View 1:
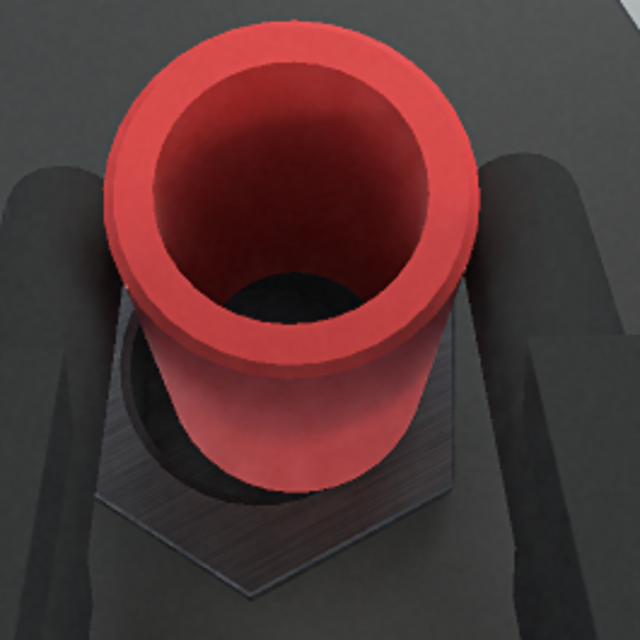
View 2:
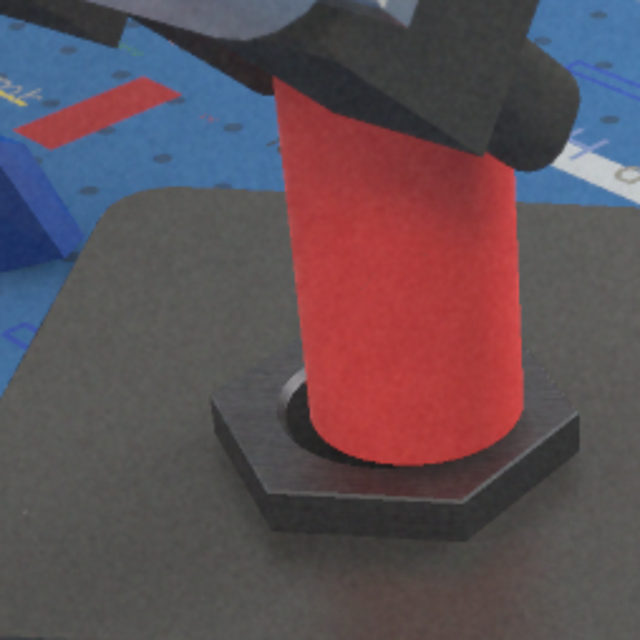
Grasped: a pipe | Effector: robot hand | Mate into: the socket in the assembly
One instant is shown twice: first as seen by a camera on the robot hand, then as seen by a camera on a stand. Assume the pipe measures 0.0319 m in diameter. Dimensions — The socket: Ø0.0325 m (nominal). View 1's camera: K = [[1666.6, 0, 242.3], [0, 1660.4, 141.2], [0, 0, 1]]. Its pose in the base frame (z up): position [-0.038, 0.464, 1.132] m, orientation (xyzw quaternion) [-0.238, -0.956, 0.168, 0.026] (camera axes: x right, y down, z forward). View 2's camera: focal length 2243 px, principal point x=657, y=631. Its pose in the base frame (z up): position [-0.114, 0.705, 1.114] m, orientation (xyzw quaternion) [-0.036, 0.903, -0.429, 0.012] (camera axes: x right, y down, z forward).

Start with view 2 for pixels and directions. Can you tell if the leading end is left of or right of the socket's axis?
right
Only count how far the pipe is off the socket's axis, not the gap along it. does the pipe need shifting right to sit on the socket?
no
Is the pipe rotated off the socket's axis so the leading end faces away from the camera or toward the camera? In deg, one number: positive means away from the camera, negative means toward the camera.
0
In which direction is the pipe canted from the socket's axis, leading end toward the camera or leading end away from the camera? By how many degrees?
0°
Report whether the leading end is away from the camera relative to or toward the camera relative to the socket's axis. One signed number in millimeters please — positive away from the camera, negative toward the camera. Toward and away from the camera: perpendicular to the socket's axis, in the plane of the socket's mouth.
-2.9
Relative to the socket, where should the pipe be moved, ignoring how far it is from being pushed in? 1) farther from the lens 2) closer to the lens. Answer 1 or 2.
1
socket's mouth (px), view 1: x=259, y=364
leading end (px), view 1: x=295, y=362
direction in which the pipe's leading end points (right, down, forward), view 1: [0.04, 0.33, 0.94]
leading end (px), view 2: x=416, y=403
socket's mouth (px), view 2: x=393, y=401
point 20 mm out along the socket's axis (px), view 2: x=384, y=286
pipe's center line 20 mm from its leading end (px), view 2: x=408, y=287
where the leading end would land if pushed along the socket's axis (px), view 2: x=417, y=411
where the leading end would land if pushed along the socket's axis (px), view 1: x=295, y=364
